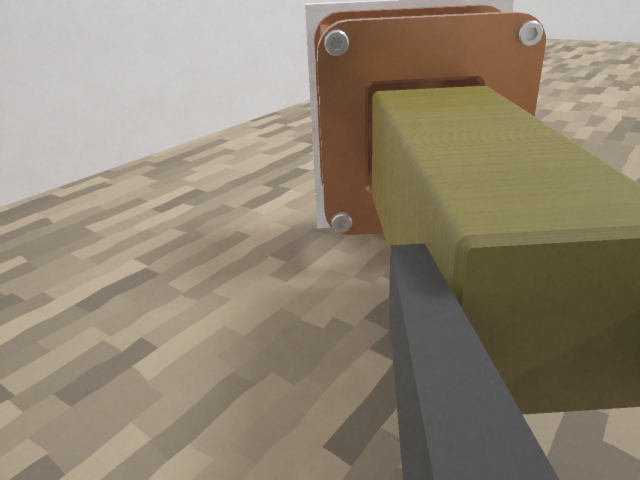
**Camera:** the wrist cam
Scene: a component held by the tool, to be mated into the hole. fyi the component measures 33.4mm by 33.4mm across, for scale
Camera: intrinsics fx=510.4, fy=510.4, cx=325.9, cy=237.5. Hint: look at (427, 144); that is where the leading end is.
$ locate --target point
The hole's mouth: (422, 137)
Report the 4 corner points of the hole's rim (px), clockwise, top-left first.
(368, 84), (482, 79), (471, 185), (368, 191)
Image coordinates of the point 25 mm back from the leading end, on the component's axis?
(449, 175)
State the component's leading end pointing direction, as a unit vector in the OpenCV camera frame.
[-0.05, -0.47, 0.88]
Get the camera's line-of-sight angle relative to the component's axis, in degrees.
22
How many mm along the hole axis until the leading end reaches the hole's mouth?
6.9 mm
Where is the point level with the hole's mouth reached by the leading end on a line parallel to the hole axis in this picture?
(422, 137)
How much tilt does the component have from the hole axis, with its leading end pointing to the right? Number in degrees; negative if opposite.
0
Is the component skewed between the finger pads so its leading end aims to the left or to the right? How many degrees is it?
1° left
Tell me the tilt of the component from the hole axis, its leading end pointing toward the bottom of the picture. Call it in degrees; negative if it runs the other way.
0
